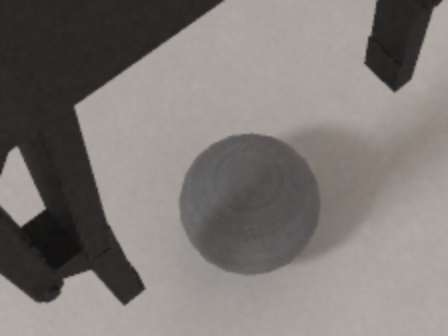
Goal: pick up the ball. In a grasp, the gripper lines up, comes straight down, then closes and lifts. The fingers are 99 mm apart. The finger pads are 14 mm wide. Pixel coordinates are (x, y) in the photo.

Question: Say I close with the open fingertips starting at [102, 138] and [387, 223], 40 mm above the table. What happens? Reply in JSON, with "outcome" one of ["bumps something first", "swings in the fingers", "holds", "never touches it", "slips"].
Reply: {"outcome": "slips"}
